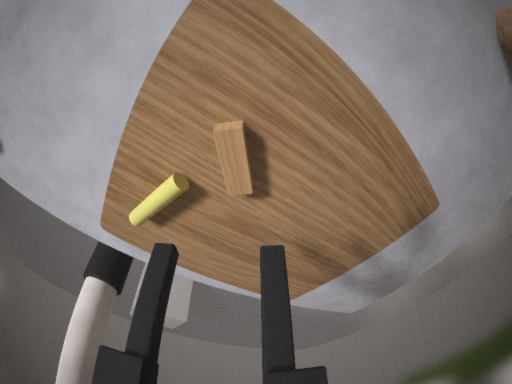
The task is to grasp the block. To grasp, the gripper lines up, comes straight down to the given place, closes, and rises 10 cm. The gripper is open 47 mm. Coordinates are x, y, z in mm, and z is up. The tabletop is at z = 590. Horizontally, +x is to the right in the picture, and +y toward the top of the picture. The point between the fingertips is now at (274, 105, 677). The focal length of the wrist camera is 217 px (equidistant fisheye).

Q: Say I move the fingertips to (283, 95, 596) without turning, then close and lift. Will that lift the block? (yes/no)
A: yes
